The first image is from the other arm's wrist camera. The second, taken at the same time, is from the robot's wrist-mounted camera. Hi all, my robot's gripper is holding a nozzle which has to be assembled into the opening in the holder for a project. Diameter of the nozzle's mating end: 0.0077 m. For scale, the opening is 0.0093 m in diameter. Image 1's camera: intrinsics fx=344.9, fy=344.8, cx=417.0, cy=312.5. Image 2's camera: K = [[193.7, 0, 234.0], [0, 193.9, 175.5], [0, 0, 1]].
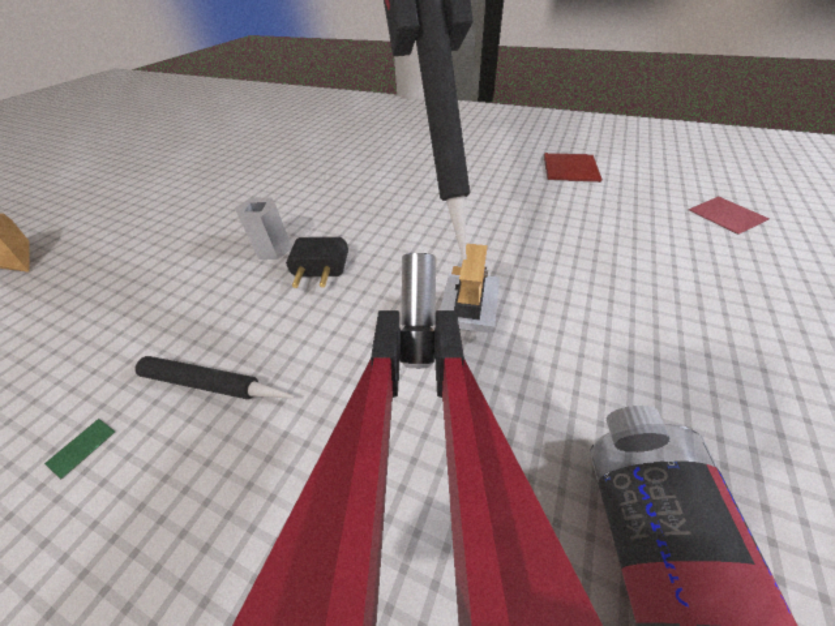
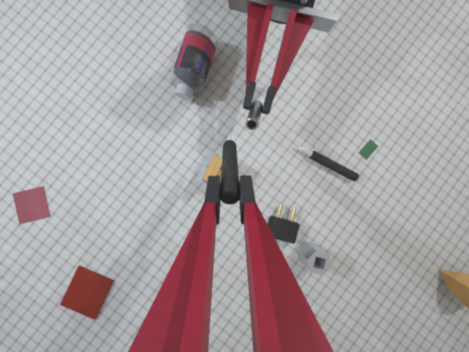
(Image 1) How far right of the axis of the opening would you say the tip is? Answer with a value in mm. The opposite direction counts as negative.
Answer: 18

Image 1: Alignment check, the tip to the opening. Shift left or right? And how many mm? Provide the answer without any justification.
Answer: left, 18 mm

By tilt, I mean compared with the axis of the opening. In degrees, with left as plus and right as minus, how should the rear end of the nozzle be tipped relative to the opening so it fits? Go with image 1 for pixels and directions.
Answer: -10°

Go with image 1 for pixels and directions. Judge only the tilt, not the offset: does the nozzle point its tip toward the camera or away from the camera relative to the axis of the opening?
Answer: away

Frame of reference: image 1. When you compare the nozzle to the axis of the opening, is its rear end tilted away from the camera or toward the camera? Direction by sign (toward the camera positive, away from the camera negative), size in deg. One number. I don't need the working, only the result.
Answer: 14

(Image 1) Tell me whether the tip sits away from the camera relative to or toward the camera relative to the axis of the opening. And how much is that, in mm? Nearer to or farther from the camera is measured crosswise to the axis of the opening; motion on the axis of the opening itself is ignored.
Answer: away, 18 mm

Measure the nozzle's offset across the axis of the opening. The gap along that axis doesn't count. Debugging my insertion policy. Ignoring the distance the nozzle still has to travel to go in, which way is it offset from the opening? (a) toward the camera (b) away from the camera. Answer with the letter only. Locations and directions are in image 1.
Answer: b

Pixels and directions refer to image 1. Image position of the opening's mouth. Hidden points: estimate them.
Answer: (419, 255)

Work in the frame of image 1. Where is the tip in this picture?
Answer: (464, 259)

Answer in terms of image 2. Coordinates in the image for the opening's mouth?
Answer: (251, 124)

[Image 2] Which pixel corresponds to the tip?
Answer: (229, 134)

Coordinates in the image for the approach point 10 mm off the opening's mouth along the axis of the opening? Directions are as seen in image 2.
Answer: (250, 130)

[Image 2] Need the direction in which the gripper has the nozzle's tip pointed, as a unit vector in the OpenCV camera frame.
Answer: [-0.02, -0.57, 0.82]

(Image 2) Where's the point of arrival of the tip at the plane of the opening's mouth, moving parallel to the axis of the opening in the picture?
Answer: (230, 133)

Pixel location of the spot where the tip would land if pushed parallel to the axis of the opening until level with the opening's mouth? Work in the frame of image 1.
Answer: (464, 263)
